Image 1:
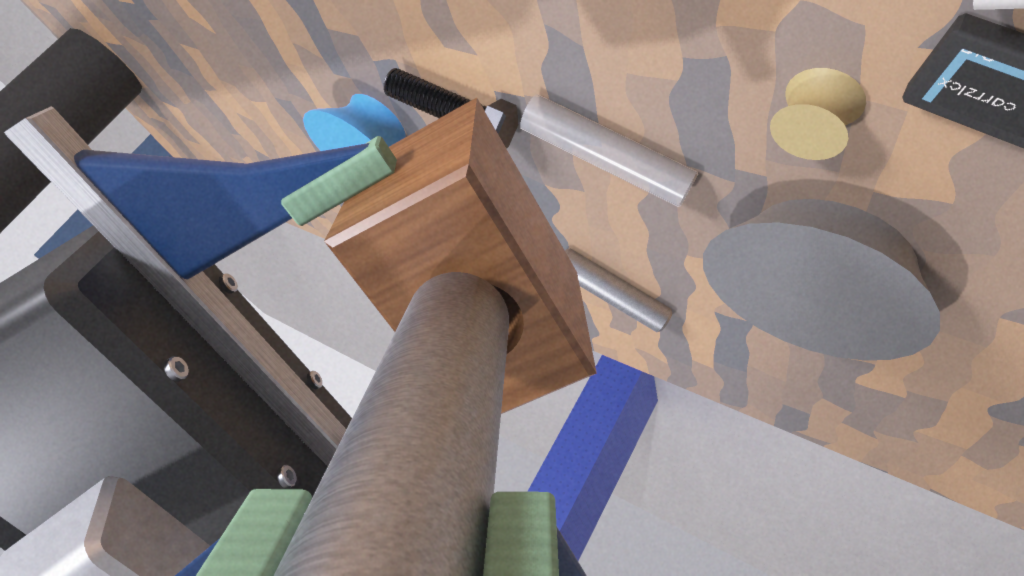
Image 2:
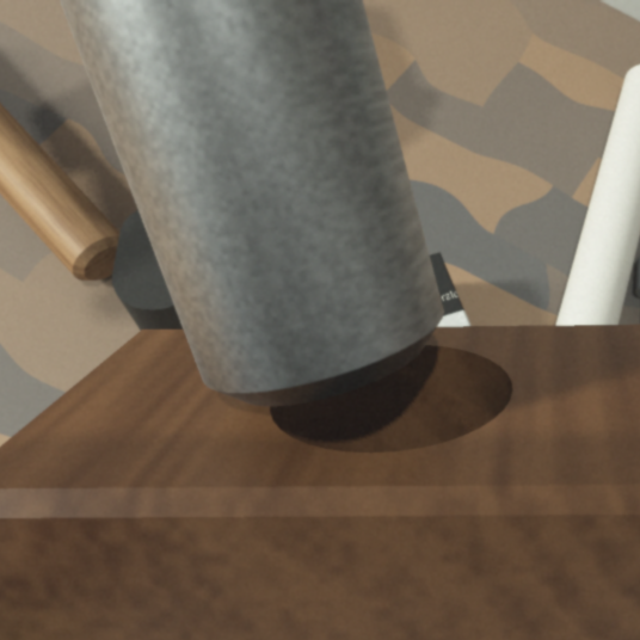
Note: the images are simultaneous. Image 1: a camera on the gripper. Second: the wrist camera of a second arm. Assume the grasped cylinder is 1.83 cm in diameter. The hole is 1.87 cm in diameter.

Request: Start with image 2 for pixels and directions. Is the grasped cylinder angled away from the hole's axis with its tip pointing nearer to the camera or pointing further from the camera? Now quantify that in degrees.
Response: Nearer, 6 deg

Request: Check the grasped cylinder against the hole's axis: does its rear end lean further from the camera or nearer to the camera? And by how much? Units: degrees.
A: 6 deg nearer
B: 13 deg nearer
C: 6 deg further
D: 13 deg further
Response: C

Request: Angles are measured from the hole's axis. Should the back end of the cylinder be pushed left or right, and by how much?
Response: Right, 10°

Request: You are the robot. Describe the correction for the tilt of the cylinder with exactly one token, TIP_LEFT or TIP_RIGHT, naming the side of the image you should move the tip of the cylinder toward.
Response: TIP_LEFT
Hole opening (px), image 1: (474, 324)
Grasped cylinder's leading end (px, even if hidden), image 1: (459, 316)
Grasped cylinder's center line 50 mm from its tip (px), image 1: (412, 482)
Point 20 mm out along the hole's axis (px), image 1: (469, 393)
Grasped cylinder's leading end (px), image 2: (333, 364)
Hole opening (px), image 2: (393, 391)
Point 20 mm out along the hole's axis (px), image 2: (370, 129)
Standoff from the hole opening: 2.6 mm
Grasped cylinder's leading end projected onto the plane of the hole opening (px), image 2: (337, 394)
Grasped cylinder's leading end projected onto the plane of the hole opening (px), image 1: (460, 308)

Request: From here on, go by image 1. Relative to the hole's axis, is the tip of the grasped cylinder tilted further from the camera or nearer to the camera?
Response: Further

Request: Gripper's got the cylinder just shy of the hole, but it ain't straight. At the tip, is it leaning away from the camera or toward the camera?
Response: Away
